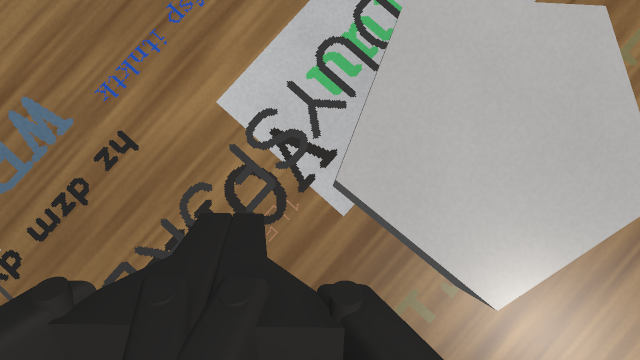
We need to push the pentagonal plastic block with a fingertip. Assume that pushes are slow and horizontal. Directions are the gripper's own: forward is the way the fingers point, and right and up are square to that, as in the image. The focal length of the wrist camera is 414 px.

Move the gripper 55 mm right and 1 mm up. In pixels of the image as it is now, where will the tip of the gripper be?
[512, 257]

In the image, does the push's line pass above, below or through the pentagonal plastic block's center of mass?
Below it

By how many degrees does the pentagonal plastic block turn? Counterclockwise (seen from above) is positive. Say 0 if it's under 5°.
30

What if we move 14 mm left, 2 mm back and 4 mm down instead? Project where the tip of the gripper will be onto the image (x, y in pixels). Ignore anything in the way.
[167, 277]

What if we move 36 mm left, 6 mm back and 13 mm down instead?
[61, 326]

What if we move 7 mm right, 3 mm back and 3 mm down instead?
[270, 278]

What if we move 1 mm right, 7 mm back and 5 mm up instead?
[232, 260]
